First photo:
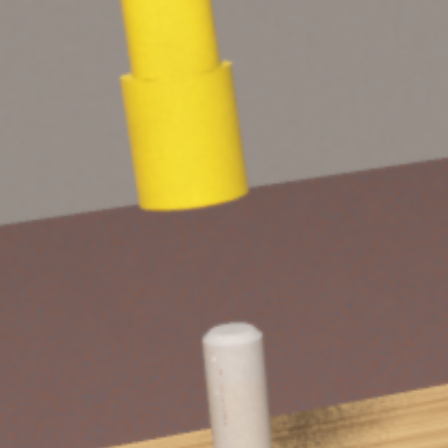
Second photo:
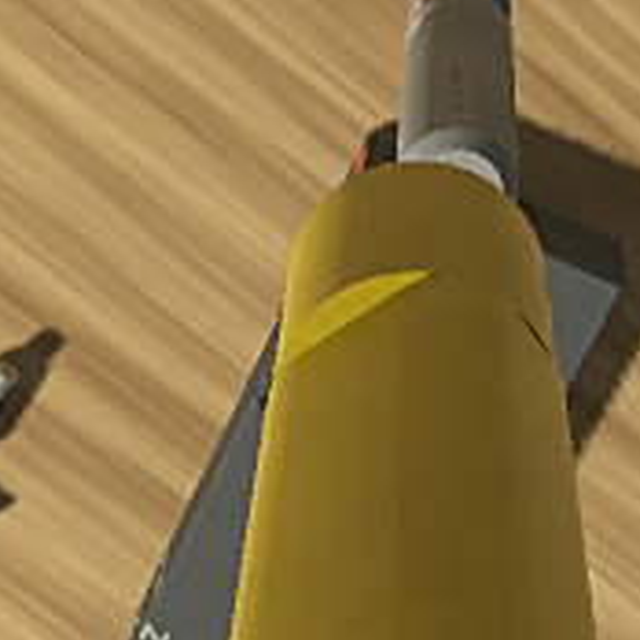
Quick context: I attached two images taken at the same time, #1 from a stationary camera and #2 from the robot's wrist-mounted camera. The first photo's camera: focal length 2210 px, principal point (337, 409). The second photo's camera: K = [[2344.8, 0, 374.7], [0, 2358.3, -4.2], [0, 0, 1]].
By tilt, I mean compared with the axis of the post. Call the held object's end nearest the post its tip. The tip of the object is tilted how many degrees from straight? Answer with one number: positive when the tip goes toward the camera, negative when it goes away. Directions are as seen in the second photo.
-4°

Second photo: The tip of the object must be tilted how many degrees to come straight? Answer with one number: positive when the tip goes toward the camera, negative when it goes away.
+4°

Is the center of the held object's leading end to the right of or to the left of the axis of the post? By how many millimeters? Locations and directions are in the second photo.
left, 2.7 mm

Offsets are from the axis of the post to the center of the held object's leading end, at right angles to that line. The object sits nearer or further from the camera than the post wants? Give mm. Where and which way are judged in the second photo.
Nearer, 3.1 mm.

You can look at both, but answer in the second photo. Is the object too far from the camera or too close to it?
Too close to the camera, by 3.1 mm.

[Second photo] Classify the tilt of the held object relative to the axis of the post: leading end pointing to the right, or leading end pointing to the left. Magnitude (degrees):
left, 1 degree

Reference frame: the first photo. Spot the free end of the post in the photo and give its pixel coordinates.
(231, 329)

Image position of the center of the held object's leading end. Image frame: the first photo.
(194, 199)

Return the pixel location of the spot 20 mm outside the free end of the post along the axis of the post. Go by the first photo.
(220, 210)

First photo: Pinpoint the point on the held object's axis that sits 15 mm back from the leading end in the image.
(181, 107)

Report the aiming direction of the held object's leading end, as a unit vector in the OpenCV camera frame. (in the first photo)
[0.13, 0.96, 0.25]

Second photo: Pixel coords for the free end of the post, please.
(456, 192)

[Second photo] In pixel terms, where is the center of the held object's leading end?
(417, 280)

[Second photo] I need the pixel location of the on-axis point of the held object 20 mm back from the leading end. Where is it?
(415, 402)

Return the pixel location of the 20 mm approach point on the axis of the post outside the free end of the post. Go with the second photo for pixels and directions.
(455, 306)

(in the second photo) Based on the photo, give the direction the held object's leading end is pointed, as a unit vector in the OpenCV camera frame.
[0.02, -0.26, 0.97]

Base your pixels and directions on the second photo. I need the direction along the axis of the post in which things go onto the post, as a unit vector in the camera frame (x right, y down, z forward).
[0.04, -0.32, 0.95]

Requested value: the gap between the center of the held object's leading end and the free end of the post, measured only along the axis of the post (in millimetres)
22.3 mm

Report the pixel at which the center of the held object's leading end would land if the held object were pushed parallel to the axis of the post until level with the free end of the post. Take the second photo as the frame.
(423, 155)

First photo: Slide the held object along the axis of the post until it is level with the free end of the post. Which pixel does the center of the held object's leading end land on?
(207, 332)
